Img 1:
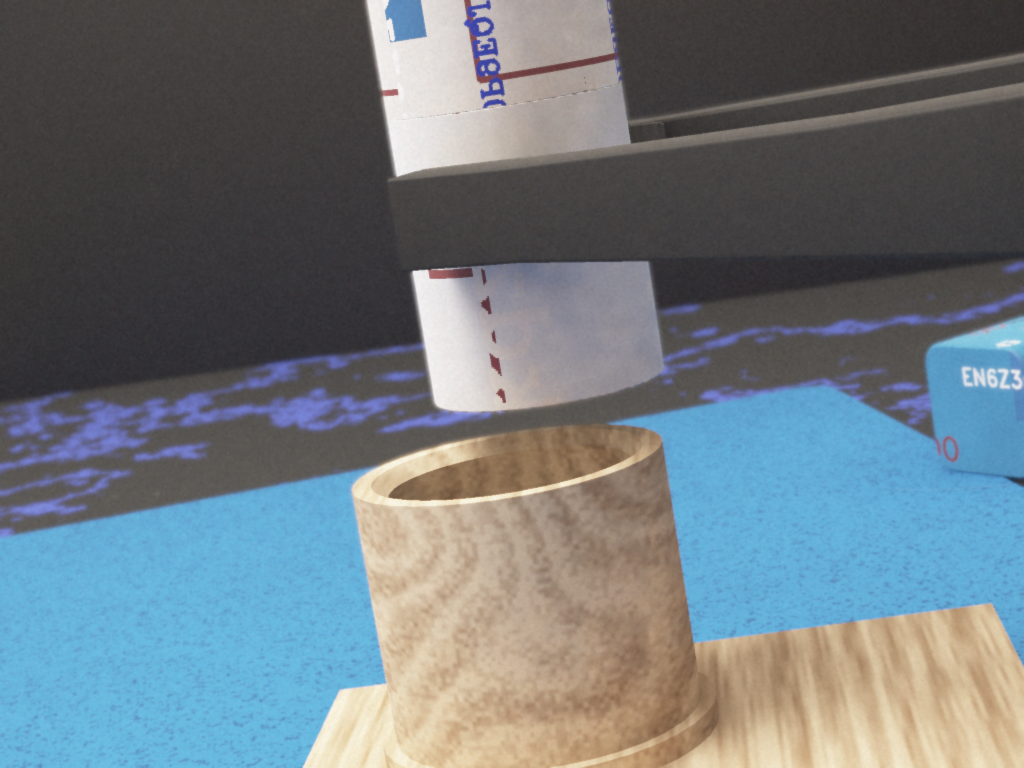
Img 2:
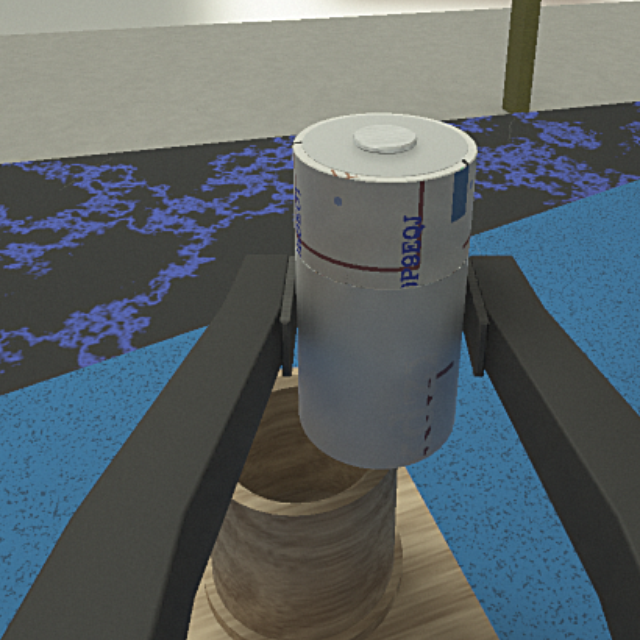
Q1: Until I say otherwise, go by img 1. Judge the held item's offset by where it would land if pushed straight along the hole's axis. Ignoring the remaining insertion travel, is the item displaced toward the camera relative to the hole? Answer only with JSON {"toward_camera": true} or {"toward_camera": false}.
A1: {"toward_camera": false}
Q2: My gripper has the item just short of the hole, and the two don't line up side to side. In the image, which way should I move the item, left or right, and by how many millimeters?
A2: Left, 7.6 mm
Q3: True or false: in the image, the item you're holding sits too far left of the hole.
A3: False
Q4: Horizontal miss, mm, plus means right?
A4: 7.6 mm
